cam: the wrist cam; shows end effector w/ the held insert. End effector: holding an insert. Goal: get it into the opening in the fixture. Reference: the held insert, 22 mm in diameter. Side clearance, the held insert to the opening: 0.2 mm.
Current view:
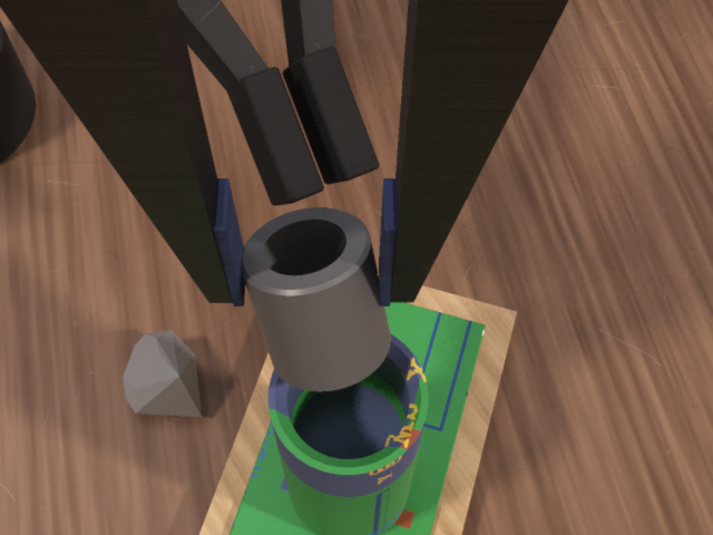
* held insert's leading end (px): [330, 344]
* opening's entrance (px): [348, 395]
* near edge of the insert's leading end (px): [327, 391]
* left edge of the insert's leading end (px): [271, 353]
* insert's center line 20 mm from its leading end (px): [308, 261]
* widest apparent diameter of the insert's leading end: 122 px
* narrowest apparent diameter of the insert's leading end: 85 px
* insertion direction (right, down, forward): [0.00, 0.46, 0.89]
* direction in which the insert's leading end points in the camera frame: [0.17, 0.74, 0.65]
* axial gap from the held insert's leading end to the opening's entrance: 0.45 cm
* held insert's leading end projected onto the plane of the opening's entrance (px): [331, 354]
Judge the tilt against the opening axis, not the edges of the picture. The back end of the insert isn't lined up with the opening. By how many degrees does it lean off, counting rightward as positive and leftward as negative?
-9°
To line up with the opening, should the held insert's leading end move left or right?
right
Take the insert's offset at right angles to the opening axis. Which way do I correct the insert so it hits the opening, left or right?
right
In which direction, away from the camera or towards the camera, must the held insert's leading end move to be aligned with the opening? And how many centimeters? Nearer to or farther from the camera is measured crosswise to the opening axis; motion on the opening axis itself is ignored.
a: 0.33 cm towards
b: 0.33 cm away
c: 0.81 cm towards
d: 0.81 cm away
c
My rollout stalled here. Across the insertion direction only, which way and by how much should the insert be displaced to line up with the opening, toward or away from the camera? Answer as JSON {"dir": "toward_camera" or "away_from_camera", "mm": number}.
{"dir": "toward_camera", "mm": 8.1}
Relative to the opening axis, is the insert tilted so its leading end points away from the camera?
no
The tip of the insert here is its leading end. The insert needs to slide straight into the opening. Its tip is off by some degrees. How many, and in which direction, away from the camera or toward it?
22 degrees, toward the camera.
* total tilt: 23°
